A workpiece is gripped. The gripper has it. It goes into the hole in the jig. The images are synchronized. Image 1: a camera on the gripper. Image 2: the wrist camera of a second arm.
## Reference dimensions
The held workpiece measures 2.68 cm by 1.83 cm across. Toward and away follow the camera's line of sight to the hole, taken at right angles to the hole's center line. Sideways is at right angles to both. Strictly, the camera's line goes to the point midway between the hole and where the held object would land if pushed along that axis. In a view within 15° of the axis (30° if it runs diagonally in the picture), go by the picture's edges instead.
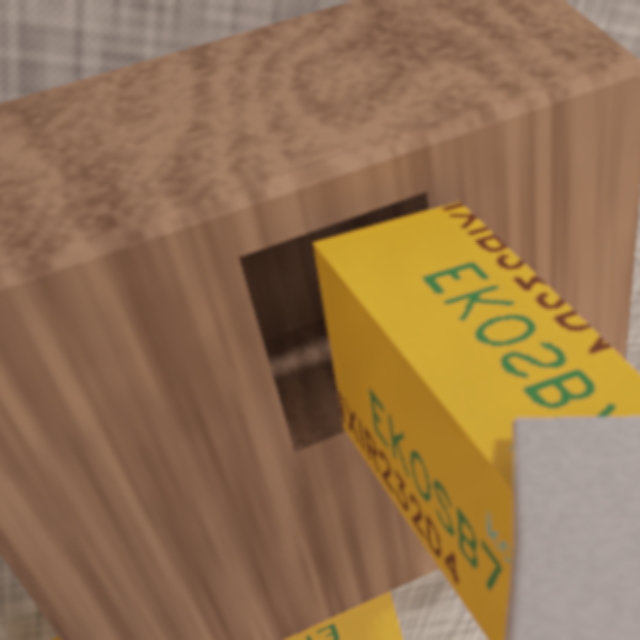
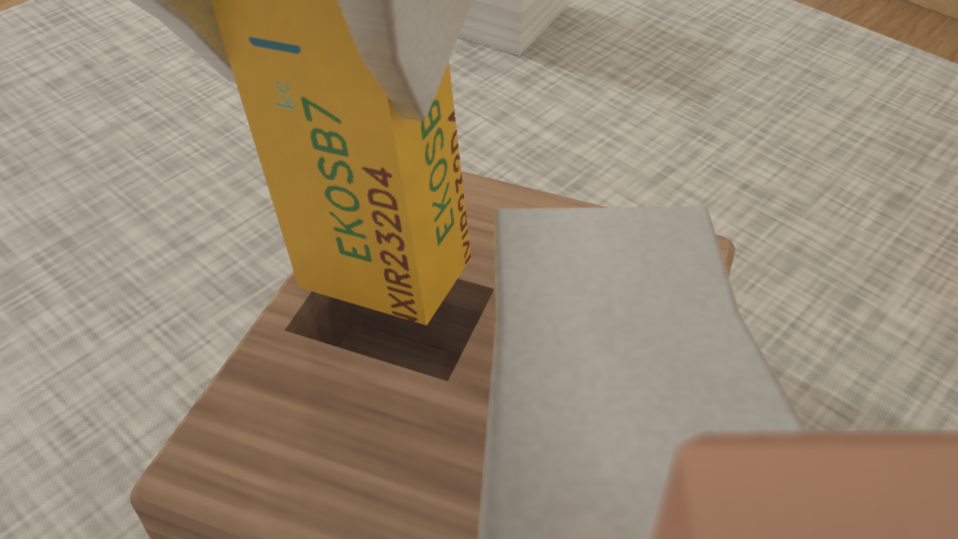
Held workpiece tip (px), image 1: (398, 321)
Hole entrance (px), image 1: (355, 331)
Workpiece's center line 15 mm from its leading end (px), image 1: (452, 386)
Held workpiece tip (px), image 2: (385, 273)
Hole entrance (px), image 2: (391, 309)
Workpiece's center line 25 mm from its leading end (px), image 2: (363, 166)
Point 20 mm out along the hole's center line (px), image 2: (384, 230)
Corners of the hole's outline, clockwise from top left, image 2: (343, 246), (494, 288), (447, 381), (284, 330)
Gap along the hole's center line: 4 mm
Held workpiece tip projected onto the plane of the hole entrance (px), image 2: (387, 289)
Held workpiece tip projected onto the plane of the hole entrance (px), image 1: (383, 301)

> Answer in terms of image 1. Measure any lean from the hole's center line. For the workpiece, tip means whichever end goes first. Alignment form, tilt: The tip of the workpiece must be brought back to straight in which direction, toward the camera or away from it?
The tip must be brought back 5° toward the camera.

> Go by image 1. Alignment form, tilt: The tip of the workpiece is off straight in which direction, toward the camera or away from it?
The tip is off straight by 5° away from the camera.

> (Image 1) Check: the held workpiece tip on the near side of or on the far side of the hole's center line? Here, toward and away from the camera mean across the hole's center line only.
Near side

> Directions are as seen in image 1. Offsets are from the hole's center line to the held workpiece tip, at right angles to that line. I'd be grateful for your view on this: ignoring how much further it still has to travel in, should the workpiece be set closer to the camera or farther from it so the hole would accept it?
farther

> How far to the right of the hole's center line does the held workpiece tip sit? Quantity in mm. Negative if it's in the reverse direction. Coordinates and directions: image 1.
5

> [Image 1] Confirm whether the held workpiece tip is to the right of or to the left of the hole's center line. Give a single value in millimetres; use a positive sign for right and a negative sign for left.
5

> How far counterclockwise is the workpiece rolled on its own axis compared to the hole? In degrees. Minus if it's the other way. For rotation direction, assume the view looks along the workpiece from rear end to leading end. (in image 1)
-4

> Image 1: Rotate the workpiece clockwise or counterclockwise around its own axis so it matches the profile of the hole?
Counterclockwise

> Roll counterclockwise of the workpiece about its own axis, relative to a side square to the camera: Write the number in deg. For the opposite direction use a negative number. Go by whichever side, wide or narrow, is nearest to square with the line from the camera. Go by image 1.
-28

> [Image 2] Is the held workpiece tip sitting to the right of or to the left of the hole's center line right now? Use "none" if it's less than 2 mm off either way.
none

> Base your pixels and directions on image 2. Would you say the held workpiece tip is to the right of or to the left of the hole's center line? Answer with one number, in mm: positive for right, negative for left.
-1
